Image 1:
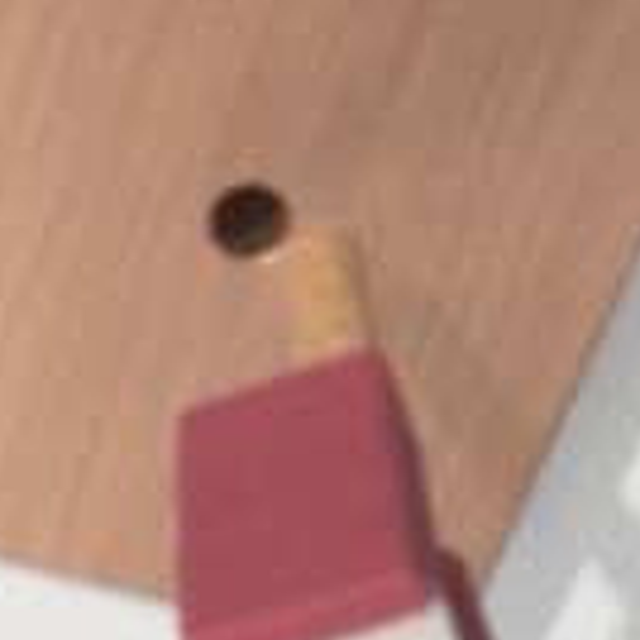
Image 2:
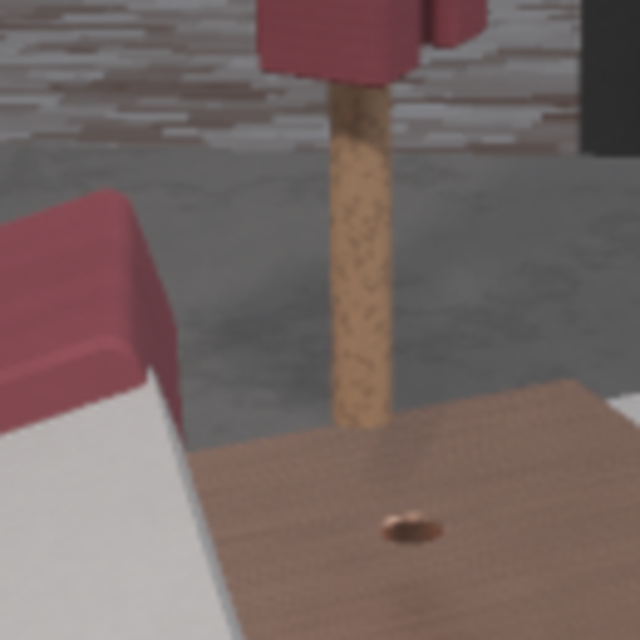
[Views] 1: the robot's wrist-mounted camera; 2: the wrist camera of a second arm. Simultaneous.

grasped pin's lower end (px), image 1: [322, 258]
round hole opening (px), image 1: [250, 223]
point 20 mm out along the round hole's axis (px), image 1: [265, 328]
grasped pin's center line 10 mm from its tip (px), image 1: [331, 318]
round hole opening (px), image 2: [411, 529]
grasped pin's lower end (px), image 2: [362, 417]
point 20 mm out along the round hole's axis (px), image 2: [406, 356]
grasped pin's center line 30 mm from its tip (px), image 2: [360, 136]
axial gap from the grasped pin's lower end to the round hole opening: 13 mm
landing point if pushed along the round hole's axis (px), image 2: [366, 523]
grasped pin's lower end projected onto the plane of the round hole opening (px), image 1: [309, 196]
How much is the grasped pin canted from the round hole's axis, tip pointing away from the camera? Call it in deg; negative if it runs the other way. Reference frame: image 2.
-0.8
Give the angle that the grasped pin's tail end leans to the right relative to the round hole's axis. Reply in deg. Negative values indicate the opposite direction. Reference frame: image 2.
1.9
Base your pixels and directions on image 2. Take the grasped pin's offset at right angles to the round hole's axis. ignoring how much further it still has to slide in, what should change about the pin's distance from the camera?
make it closer
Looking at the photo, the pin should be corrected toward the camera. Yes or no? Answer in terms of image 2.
Yes
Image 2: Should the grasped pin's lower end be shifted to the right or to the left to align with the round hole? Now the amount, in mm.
right, 5 mm
